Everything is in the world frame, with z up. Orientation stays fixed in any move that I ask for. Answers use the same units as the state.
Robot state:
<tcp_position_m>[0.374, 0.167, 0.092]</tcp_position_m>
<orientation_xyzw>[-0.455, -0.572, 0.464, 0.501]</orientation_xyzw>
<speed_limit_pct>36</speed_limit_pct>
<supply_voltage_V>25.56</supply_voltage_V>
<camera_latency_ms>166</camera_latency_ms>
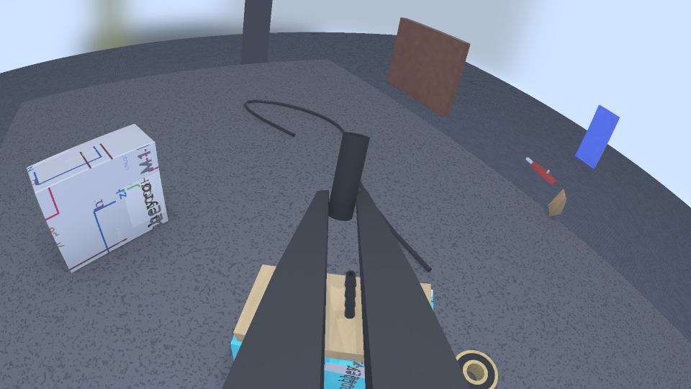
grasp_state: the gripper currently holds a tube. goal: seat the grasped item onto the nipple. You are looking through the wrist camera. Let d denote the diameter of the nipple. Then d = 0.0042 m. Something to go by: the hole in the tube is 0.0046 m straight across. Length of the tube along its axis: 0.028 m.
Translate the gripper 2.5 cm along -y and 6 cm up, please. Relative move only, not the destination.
[0.000, -0.025, 0.060]

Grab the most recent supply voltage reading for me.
25.56 V
